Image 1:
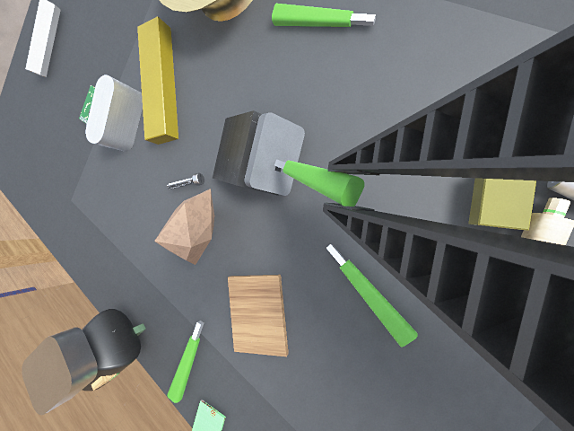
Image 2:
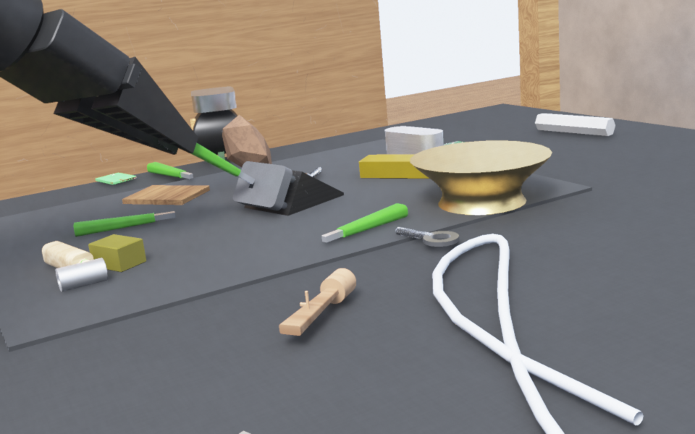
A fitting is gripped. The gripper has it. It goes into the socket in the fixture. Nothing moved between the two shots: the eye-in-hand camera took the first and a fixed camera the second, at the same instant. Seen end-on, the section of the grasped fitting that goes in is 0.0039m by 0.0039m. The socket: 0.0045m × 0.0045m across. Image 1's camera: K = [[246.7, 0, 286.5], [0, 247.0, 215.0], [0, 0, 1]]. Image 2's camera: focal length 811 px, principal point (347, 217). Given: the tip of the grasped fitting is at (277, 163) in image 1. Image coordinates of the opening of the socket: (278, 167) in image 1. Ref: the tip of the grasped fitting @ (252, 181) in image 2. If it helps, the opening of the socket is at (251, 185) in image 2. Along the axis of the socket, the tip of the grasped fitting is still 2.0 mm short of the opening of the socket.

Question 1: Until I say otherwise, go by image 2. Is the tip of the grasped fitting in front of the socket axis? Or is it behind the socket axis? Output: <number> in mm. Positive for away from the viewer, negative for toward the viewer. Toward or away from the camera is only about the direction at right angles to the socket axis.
-1.7

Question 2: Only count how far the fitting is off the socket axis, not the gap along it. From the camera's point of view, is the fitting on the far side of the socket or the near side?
The near side

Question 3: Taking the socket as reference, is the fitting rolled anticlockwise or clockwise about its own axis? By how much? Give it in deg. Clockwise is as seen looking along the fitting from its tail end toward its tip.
Hard to tell from this view: probably between 16° clockwise and 27° anticlockwise. A closer look or another angle would help.

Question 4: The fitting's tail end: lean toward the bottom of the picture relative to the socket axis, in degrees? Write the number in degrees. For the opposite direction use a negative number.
-4

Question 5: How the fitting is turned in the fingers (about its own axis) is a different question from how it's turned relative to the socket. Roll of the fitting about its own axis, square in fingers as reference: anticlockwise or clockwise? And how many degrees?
Can't tell exactly from this view: probably between 31° clockwise and 12° anticlockwise. A closer look or another angle would help.

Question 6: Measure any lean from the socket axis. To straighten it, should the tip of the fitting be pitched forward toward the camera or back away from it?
The tip should be pitched back away from the camera.

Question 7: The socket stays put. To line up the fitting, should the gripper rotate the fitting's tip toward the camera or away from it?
Rotate the tip 9° away from the camera.
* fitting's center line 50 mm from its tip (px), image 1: (323, 181)
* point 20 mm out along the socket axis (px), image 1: (297, 169)
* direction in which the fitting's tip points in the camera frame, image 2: [0.68, 0.40, 0.61]
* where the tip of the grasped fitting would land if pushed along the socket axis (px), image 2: (254, 182)
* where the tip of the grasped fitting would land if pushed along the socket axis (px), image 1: (276, 163)

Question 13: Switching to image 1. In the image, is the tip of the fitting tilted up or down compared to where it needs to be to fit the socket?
up
